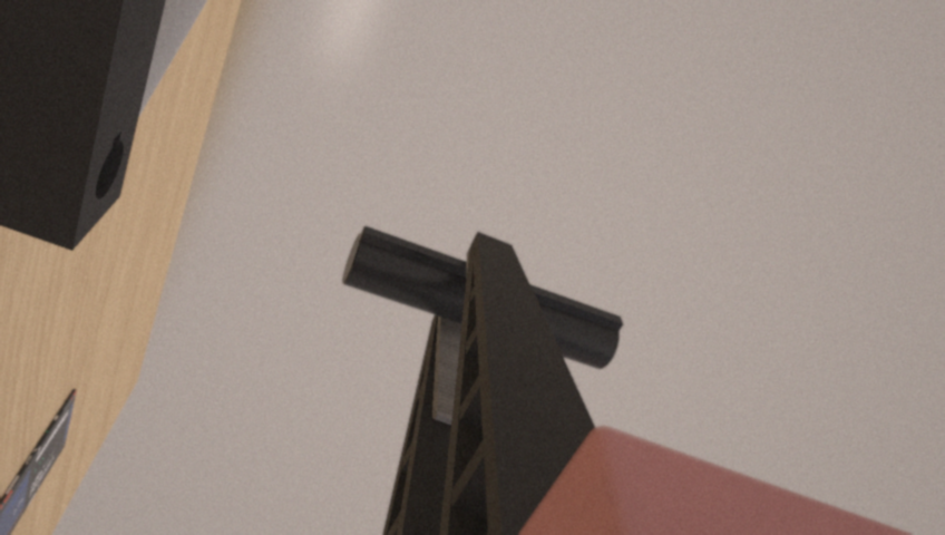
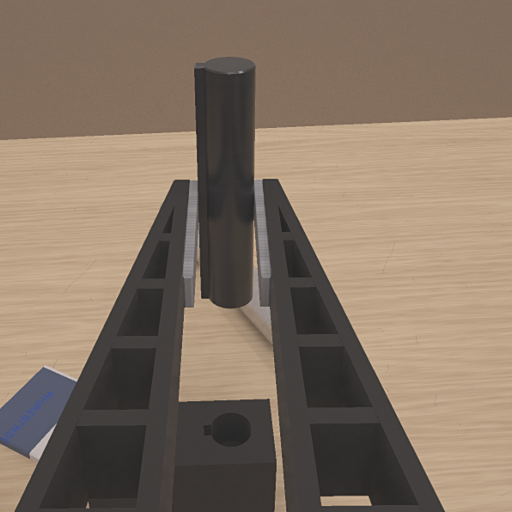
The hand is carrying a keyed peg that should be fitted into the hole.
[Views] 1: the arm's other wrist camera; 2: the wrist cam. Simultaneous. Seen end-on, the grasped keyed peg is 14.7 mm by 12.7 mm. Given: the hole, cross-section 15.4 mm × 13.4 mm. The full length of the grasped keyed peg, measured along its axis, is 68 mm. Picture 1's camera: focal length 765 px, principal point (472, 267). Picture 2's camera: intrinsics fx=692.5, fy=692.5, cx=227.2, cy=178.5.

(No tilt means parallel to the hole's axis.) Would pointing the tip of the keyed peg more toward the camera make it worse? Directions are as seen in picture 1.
Yes
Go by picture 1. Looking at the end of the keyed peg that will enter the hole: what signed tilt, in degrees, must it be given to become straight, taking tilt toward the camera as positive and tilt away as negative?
-3°
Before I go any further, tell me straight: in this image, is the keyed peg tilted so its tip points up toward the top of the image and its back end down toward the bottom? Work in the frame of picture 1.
No
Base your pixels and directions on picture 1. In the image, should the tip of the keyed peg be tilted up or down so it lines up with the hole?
up
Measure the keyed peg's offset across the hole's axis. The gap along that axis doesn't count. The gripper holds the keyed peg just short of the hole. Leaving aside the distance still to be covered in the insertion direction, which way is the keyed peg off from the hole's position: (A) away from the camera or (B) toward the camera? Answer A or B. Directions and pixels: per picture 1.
A
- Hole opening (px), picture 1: (109, 170)
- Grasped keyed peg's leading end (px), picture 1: (350, 258)
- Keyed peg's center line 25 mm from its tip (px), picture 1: (450, 292)
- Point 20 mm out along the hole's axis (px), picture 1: (202, 205)
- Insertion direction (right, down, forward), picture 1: [-0.91, -0.35, -0.21]
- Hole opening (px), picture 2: (231, 429)
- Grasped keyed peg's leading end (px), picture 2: (230, 295)
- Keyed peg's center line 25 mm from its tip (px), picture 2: (230, 219)
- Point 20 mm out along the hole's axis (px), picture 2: (230, 384)
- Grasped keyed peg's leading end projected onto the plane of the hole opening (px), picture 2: (231, 426)
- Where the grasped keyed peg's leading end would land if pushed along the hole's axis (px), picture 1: (112, 168)
